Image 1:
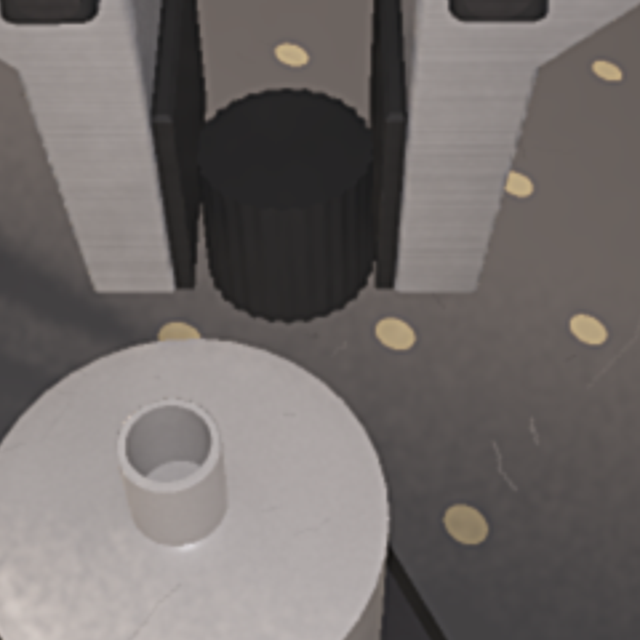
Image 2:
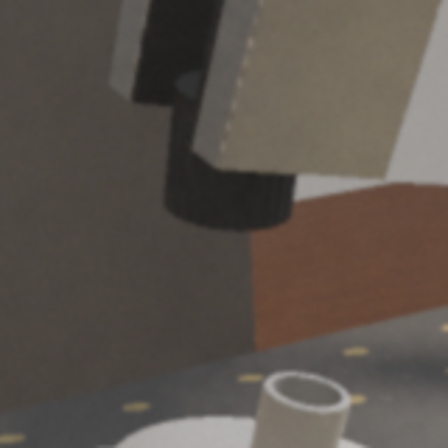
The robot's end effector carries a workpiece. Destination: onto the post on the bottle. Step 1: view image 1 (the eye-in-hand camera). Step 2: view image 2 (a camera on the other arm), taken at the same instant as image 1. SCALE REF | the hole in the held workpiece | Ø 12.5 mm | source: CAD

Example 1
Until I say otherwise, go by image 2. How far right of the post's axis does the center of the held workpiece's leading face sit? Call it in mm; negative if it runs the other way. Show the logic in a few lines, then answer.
Leading end at (227, 207), post at (307, 391)
Gap along the axis ≈ 20.5 mm
Pushed straight on, it lands at (198, 348)
Its miss has a component of 115.1 px left
Scale that way ≈ 7.36 px/mm
Offset = 115.1 / 7.36 = 15.6 mm
Answer: -15.6
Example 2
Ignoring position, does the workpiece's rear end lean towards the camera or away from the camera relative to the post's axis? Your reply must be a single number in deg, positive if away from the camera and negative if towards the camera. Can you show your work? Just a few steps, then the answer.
If it were straight, the workpiece would be seen about 73° from end-on
It's seen about 69° from end-on
Its rear end leans 73 - 69 = 4° towards the camera, so its leading end points away from the camera
Answer: -4
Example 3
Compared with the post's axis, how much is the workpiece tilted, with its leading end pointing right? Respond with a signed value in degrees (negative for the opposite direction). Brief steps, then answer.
Leading end at (227, 207)
10 mm back along its center line: (236, 134)
If it were straight, that would be at (242, 133)
The difference has a component of 5.7 px left
At about 7.73 px/mm, that's 5.7 / 7.73 = 0.7 mm
Its rear end leans asin(0.7 / 10) = 4° that way, so its leading end points right
Answer: 4
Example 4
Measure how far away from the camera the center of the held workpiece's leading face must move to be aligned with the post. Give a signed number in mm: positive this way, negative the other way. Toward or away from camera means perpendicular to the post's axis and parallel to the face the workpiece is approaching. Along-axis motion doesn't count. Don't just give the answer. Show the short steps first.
Image 2: leading end at (227, 207), post at (307, 391)
Image 1: leading end at (291, 259), post at (168, 443)
Let g be the gap along the axis, d the offset away from image 2's camera, and s the offset to the right in image 2
s ≈ -15.6 mm
In image 2 it looks 21.4 mm out along the axis: 0.92 g + 0.39 d + 0.02 s = 21.4
In image 1 it looks 15.9 mm out along the axis: 0.5 g - 0.6 d - 0.62 s = 15.9
Solving: g = 20.7 mm, d = 6.9 mm
Answer: -6.9
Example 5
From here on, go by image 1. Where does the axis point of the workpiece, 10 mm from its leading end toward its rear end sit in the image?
(287, 191)
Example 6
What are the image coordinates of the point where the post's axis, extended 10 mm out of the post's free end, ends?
(159, 395)
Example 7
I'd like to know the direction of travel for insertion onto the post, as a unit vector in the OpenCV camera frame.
[0.02, 0.63, 0.78]
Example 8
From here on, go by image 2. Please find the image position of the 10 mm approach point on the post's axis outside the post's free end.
(324, 322)
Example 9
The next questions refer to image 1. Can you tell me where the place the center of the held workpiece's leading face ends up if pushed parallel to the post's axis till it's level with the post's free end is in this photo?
(295, 367)
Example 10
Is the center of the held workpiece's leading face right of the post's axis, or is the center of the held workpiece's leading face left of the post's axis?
Right
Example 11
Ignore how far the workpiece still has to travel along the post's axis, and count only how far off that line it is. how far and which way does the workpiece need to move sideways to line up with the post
15.1 mm left
